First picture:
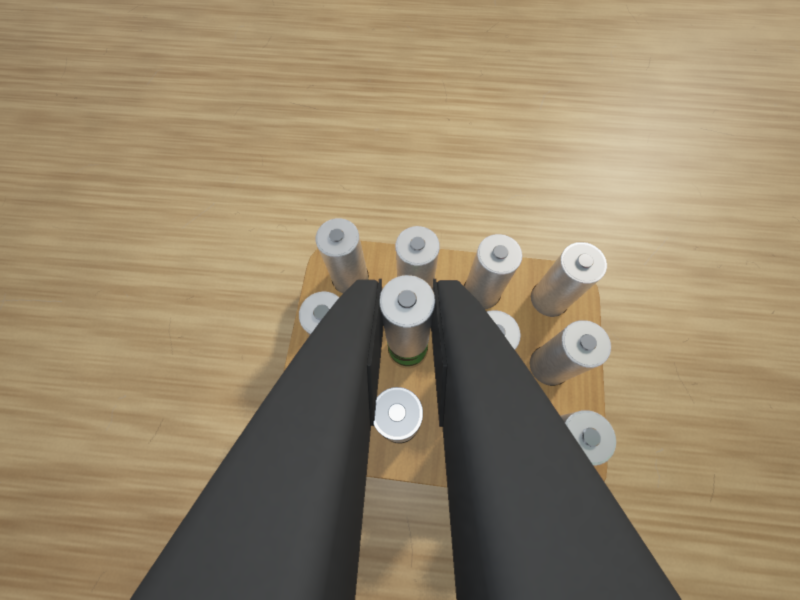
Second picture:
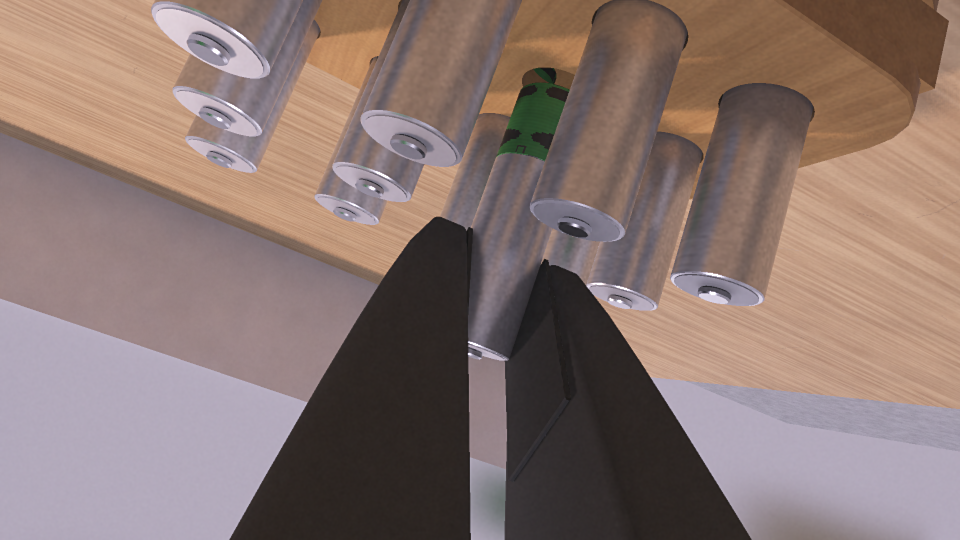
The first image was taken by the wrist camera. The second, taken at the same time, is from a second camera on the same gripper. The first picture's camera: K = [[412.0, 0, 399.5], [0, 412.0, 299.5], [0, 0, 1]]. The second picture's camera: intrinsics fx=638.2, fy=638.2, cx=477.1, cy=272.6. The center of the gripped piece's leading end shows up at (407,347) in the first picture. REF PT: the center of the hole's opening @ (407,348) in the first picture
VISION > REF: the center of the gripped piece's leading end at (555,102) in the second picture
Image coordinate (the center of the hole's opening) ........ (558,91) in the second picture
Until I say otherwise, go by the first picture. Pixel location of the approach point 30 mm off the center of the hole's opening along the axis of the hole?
(408,325)

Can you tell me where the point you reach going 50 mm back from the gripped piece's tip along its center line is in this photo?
(407,300)

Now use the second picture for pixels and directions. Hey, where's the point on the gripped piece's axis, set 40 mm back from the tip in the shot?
(488,295)

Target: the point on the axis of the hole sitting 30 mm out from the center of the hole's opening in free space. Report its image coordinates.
(509,231)

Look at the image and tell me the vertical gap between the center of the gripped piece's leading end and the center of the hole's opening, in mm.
3 mm

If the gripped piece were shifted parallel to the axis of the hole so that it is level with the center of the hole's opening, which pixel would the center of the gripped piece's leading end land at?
(559,90)

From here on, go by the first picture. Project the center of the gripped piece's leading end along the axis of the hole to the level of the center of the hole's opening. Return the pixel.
(407,349)
